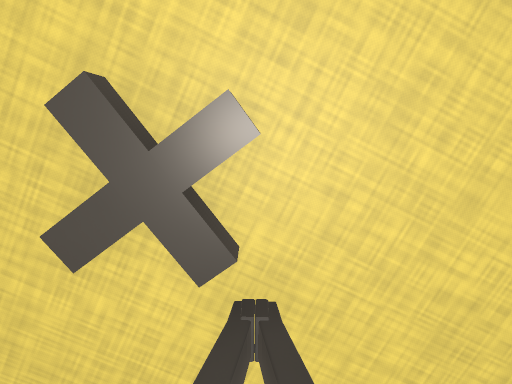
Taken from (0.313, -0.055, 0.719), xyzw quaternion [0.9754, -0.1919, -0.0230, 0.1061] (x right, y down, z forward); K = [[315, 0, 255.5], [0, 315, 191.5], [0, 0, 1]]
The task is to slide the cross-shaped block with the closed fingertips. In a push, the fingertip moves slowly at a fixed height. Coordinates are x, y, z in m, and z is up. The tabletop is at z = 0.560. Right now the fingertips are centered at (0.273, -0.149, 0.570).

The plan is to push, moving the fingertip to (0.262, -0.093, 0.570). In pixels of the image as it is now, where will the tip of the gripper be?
(191, 234)

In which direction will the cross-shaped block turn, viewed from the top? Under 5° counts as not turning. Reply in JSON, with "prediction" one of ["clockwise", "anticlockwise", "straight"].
{"prediction": "straight"}

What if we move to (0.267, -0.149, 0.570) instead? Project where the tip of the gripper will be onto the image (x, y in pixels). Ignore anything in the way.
(245, 323)

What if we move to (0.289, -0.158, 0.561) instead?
(287, 312)
